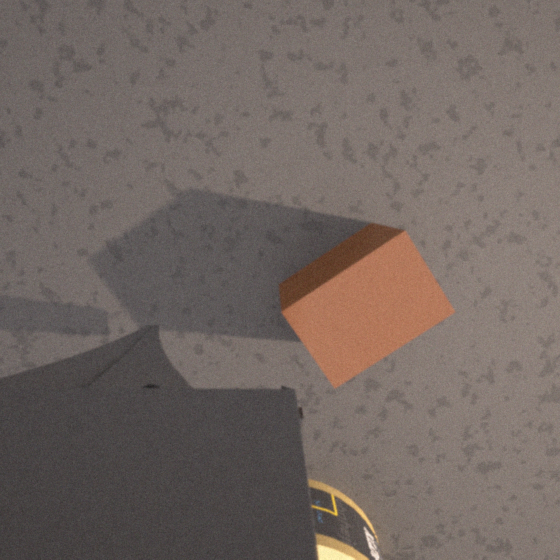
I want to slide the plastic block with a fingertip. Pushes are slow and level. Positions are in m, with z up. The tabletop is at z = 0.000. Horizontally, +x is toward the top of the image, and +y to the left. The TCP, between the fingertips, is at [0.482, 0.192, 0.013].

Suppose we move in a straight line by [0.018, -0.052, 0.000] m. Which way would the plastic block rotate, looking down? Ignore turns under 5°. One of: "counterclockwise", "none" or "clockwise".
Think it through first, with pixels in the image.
The push goes from [153, 338] to [301, 288].
In the image, it goes mostly right.
The center of mass is at [355, 296]. Projected to the push's height, it's at [351, 291].
The push's line passes above the center of mass.
Pushing right, above the center of mass, turns it clockwise.
Answer: clockwise

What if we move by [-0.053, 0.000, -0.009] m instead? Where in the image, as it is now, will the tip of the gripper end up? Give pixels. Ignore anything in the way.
[166, 461]

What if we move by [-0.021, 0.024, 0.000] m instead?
[88, 394]

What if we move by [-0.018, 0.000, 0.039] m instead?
[120, 444]
